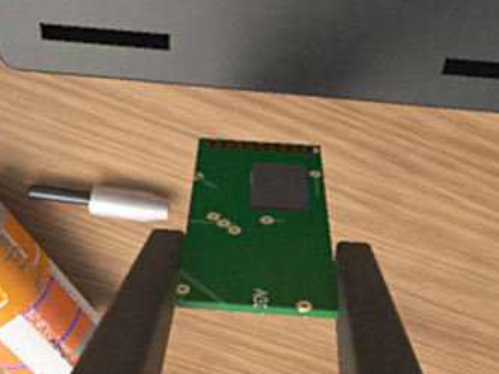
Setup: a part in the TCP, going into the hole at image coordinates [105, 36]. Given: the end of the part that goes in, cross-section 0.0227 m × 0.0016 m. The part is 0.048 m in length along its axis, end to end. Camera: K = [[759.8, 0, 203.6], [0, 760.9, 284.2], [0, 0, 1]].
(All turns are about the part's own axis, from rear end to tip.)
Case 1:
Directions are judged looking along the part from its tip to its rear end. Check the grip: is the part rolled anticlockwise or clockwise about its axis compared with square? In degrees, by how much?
2° anticlockwise
